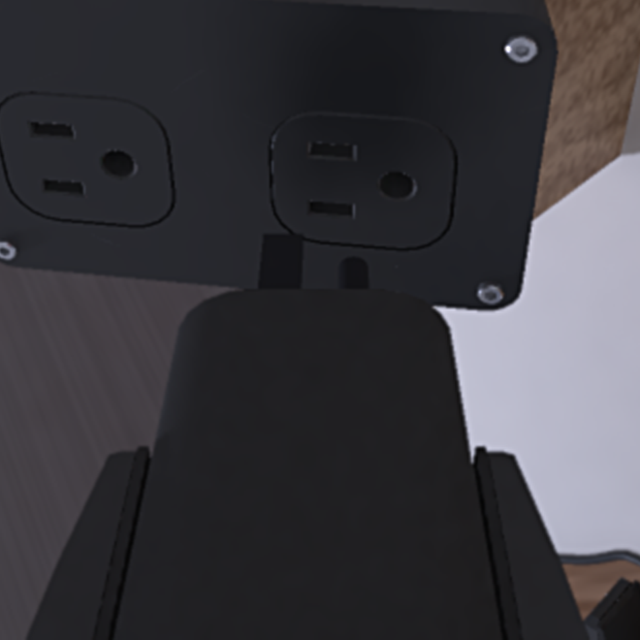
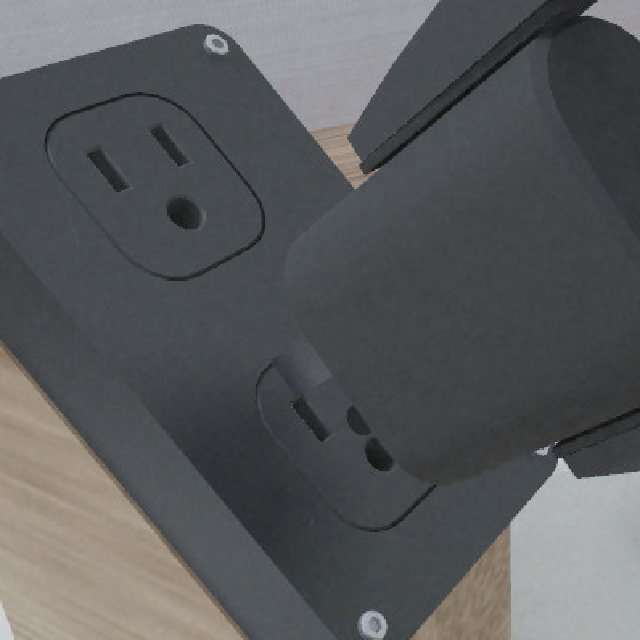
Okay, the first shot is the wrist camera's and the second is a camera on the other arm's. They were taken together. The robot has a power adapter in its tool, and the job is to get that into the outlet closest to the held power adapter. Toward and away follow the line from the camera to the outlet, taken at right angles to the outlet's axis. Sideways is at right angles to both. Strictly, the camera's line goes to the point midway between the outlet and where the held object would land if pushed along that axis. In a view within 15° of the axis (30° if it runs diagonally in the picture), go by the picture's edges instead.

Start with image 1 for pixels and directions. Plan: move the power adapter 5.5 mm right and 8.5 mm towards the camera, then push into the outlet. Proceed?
No. Swing the power adapter's tail end 6 degrees left, pivoting on its tip. Then make that move, and guide it straight in.
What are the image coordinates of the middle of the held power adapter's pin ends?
(316, 264)
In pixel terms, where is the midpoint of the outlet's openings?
(361, 184)
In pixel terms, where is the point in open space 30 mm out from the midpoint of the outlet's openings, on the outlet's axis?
(344, 344)
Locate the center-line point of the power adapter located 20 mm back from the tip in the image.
(314, 382)
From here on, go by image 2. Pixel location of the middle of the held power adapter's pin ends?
(334, 387)
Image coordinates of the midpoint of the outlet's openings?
(358, 424)
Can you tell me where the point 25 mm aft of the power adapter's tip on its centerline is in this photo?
(446, 318)
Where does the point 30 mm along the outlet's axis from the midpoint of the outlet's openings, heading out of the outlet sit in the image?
(471, 334)
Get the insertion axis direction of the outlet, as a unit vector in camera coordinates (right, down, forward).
[-0.57, 0.43, 0.70]
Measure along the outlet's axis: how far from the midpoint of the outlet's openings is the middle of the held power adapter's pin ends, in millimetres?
10.4 mm
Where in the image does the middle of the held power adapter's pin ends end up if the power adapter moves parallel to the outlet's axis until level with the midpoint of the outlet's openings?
(300, 417)
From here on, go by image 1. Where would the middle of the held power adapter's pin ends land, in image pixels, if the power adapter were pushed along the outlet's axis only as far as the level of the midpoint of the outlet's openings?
(324, 216)
